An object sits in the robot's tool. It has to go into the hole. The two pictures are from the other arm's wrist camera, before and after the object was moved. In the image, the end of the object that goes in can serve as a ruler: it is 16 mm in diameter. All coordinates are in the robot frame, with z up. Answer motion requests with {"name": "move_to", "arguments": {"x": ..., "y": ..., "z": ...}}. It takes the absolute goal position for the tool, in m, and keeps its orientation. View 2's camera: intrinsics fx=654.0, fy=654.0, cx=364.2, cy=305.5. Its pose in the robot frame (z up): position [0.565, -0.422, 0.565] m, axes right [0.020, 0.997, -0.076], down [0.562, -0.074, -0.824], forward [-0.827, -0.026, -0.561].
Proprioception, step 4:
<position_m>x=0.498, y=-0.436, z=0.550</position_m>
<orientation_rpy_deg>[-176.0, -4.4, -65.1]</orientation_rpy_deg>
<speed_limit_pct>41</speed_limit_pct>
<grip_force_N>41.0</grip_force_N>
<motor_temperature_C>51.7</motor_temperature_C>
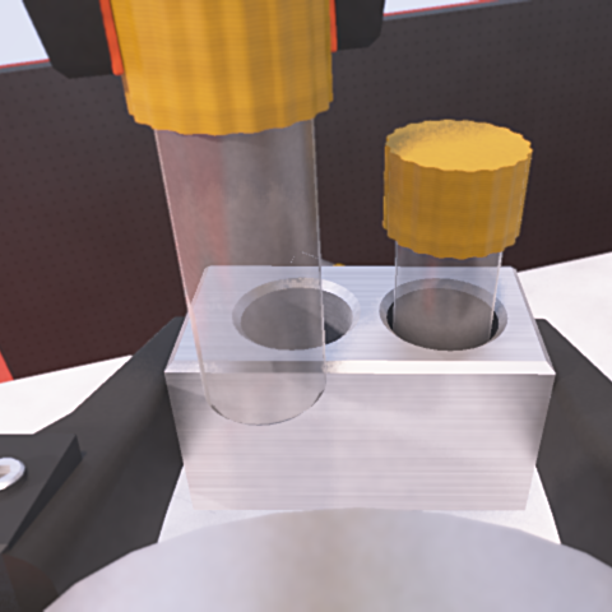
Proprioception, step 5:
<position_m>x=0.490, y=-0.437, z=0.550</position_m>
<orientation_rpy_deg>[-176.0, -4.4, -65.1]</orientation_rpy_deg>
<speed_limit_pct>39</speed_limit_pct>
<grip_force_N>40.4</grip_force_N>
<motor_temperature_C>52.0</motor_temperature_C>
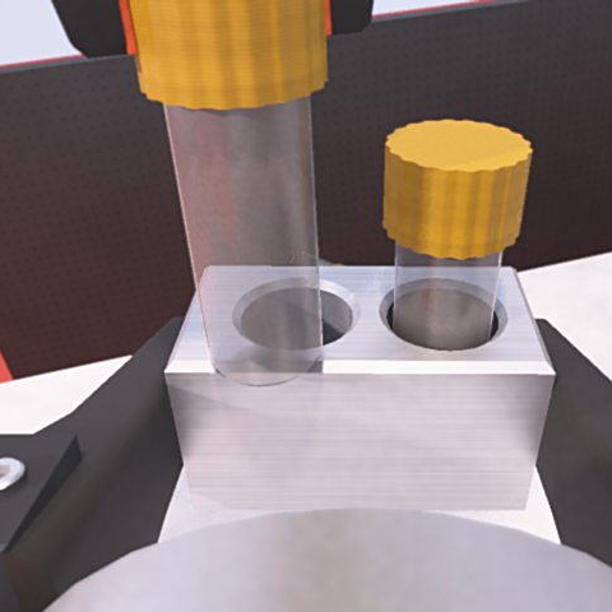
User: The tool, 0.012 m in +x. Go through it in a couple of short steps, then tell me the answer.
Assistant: Now at x=0.490, y=-0.437, z=0.550
Move by x=0.012, y=0.000, z=0.000
x: 0.490 + 0.012 = 0.502
y: -0.437 + 0.000 = -0.437
z: 0.550 + 0.000 = 0.550
=> {"name": "move_to", "arguments": {"x": 0.502, "y": -0.437, "z": 0.550}}
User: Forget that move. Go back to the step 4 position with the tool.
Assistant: {"name": "move_to", "arguments": {"x": 0.498, "y": -0.436, "z": 0.550}}
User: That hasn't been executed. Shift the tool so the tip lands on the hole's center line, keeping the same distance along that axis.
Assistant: {"name": "move_to", "arguments": {"x": 0.476, "y": -0.434, "z": 0.550}}
